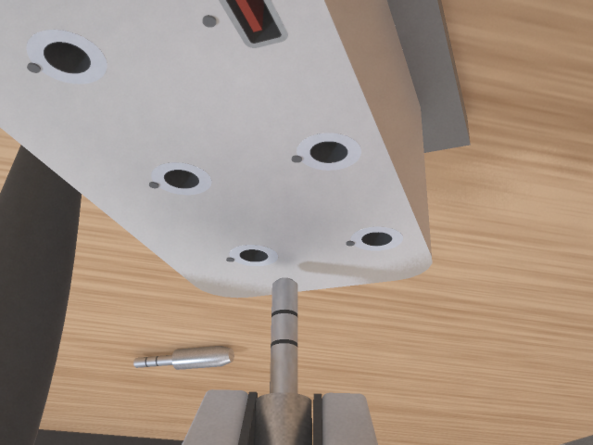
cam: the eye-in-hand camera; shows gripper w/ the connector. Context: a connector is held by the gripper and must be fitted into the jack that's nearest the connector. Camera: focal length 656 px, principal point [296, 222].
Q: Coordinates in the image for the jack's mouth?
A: [253, 255]
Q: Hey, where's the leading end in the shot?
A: [285, 281]
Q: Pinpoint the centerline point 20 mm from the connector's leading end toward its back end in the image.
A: [284, 358]
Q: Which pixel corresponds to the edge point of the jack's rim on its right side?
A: [268, 256]
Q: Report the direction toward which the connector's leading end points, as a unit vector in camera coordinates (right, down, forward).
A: [0.00, -0.84, 0.54]
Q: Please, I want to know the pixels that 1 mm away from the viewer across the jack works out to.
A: 1.8
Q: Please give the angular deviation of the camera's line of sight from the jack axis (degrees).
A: 64°
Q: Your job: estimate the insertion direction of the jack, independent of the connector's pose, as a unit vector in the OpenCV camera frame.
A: [0.03, -0.88, 0.48]
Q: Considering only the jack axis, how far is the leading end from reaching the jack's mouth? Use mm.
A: 5 mm
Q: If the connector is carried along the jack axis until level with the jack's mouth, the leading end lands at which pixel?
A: [285, 263]
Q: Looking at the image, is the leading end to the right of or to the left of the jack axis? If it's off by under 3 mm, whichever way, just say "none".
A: right
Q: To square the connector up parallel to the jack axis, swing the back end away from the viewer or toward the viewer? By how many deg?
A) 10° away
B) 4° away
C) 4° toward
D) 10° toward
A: B
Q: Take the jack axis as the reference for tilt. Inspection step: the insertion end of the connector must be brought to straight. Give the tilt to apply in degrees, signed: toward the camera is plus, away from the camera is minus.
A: 4°
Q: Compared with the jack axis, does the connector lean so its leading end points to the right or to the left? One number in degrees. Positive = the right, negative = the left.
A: -1
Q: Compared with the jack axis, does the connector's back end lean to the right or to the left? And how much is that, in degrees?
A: right, 1°
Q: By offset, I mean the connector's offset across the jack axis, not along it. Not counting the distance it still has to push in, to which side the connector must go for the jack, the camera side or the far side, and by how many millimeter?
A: To the camera side, 4 mm.
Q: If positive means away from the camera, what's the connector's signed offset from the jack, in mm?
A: +4 mm
